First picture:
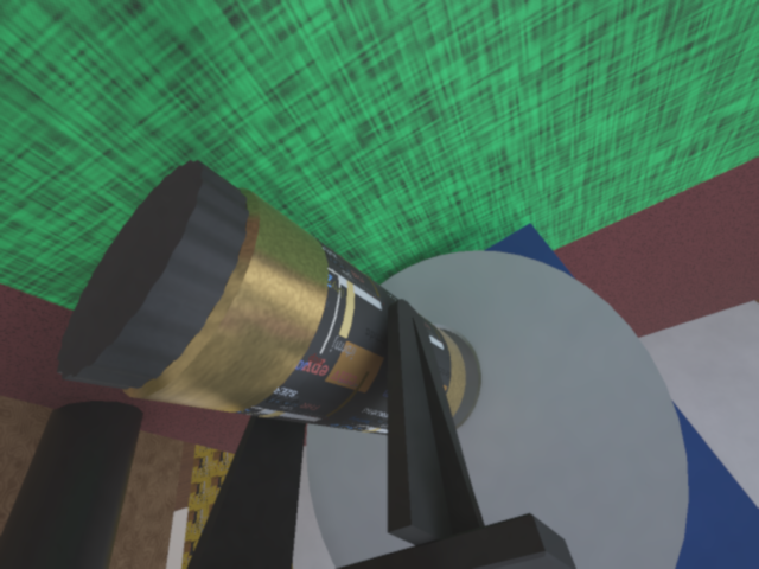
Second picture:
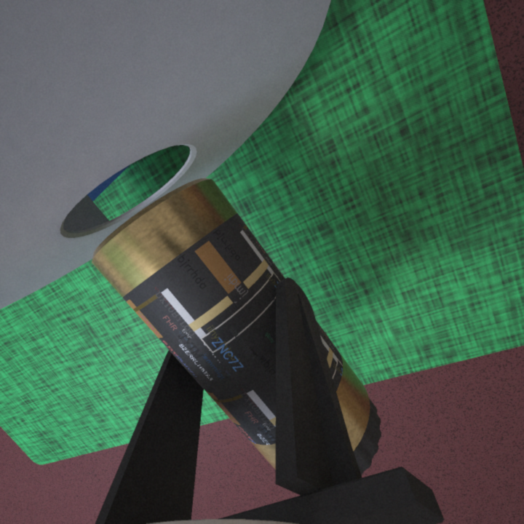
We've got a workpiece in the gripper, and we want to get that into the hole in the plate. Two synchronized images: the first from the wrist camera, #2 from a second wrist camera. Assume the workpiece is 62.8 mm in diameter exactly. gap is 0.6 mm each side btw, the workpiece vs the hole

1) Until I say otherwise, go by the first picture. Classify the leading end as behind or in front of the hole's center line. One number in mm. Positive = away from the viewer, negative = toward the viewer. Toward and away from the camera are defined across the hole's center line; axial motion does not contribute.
-1.1

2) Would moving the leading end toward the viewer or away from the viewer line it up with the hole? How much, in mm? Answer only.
Away, 1.1 mm

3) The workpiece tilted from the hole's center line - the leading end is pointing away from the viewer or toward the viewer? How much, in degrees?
0°

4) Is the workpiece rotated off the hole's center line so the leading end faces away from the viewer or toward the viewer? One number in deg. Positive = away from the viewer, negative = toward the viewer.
0
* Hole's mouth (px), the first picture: (425, 377)
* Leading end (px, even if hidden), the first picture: (413, 378)
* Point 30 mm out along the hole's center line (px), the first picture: (399, 365)
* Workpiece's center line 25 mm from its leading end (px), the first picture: (390, 368)
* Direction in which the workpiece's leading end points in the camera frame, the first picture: [0.56, 0.41, 0.71]
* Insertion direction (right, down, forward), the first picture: [0.57, 0.41, 0.71]
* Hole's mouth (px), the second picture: (135, 192)
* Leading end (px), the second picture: (154, 217)
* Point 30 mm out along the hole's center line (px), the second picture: (178, 246)
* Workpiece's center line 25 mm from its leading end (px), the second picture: (189, 262)
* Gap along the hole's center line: 14.0 mm
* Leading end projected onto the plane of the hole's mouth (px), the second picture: (133, 191)
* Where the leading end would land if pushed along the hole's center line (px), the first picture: (425, 383)
